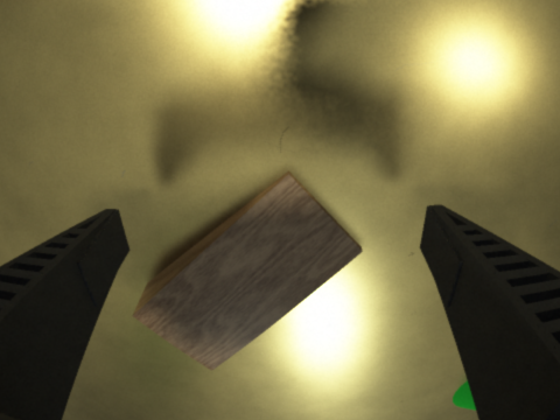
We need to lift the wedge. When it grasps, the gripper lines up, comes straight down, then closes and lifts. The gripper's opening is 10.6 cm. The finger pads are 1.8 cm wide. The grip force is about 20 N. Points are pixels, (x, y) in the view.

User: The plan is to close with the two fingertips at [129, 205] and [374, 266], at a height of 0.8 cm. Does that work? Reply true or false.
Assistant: false
